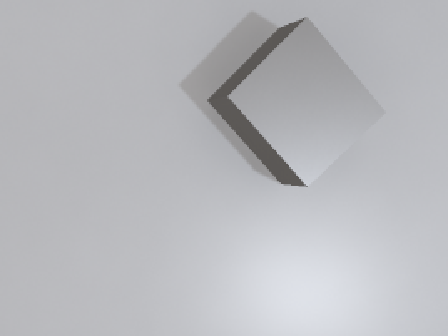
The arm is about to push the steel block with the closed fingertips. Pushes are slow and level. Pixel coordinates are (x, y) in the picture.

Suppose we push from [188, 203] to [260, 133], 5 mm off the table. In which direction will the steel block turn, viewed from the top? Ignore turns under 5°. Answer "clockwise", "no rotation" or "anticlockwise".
no rotation
